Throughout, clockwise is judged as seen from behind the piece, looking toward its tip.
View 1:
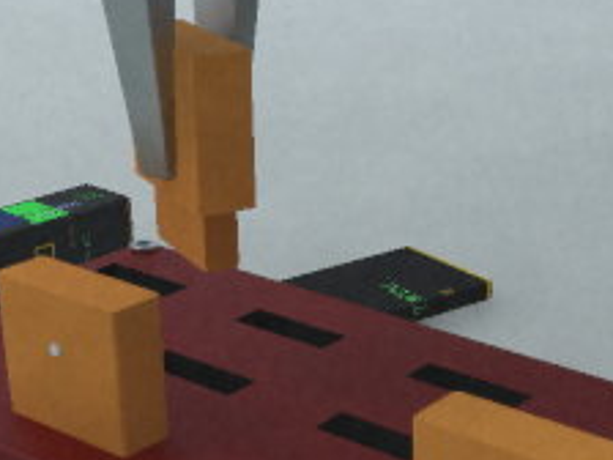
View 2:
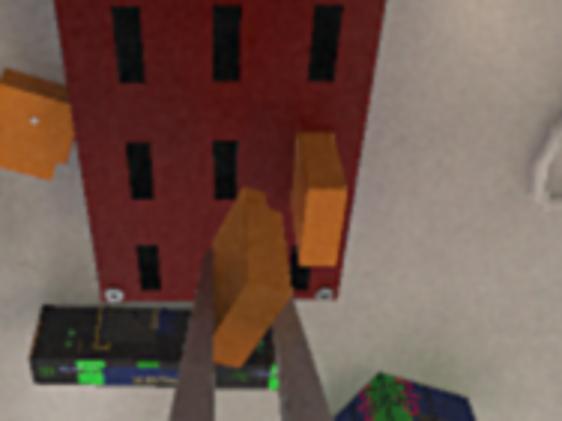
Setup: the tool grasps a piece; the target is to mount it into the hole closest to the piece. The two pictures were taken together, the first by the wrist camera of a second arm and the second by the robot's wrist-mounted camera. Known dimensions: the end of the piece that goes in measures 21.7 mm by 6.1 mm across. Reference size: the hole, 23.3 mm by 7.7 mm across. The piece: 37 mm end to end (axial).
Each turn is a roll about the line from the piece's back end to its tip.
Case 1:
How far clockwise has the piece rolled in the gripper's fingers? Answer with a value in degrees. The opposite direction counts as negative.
22
